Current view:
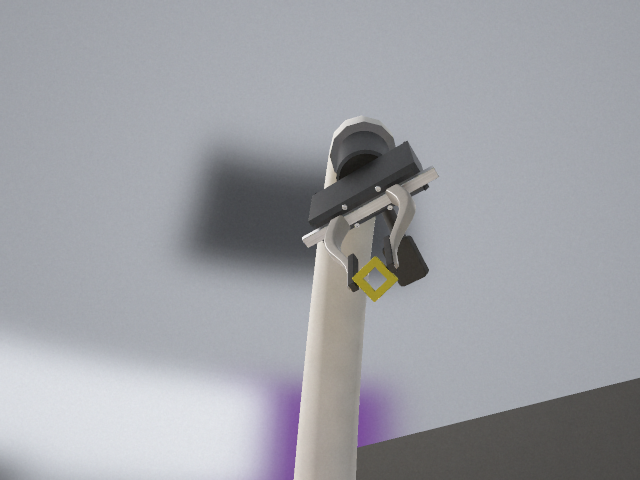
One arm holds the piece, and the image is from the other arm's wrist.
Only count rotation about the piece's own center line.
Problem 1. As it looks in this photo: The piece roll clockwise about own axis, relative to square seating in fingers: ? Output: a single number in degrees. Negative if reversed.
-17

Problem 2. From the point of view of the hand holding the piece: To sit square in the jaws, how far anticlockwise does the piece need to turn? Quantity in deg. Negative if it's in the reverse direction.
+17

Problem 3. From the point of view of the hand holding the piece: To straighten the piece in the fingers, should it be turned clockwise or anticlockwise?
Anticlockwise
